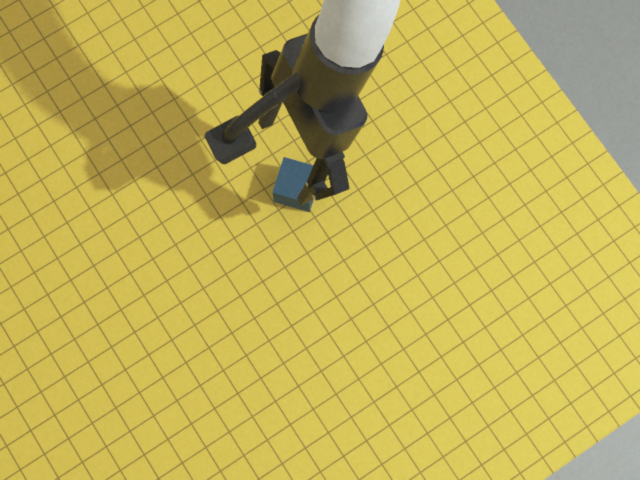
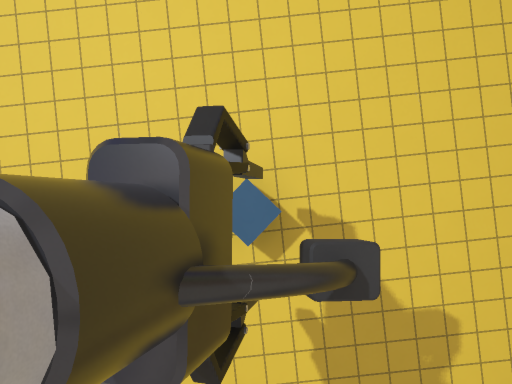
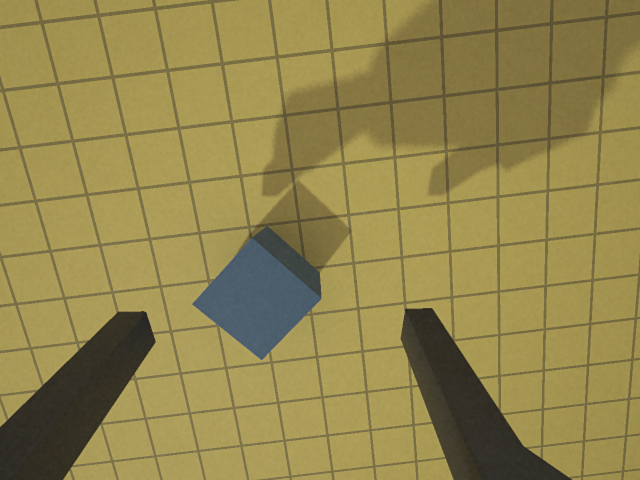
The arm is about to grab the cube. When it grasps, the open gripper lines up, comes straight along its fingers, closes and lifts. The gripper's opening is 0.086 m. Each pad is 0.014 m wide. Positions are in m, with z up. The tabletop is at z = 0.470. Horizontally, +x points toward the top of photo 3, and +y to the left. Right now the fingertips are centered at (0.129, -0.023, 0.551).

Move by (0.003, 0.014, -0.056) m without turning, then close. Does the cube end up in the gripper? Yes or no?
Yes

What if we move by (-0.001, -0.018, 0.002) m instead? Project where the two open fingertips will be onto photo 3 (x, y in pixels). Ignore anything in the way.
(203, 333) and (456, 330)

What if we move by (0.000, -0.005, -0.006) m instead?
(174, 319) and (410, 316)

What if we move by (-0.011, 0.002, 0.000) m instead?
(149, 355) and (396, 352)

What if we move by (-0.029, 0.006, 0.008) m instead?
(128, 420) and (388, 416)
